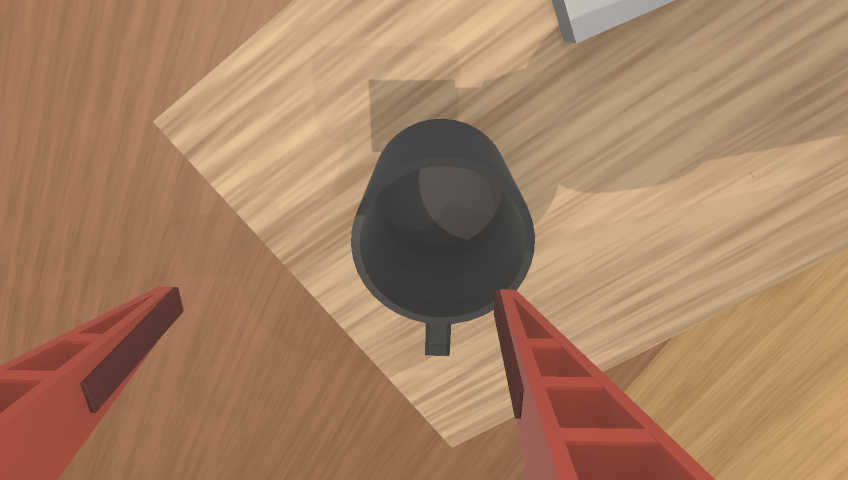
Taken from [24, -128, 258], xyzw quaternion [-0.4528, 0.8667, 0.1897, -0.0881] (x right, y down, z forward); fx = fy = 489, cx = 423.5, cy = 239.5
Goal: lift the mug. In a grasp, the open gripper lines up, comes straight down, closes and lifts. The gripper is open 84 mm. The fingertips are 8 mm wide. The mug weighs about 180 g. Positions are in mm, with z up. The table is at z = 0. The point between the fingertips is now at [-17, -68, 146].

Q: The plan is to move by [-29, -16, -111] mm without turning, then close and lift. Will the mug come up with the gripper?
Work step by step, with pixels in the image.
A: Open fingertips: [355, 206] and [528, 207]
Their height above the table: 35 mm
Way in: clear.
The fingers overlap it by 43 mm from their tips.
Width at the pads: 72 mm
Once gripped, the pads press on it head-on.
Weight: about 180 g
Center of mass: [440, 219], 8 mm horizontally from the middle of where it's gripped
The pads can hold that.
Answer: Yes

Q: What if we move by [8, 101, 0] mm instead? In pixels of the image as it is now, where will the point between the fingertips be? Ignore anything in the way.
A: [71, 439]

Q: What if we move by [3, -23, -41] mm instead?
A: [407, 194]

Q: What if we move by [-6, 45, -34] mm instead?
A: [266, 324]

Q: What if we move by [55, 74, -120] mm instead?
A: [193, 167]

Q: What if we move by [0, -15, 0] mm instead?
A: [381, 272]

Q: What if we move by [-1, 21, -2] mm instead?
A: [281, 336]

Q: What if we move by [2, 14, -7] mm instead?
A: [299, 308]
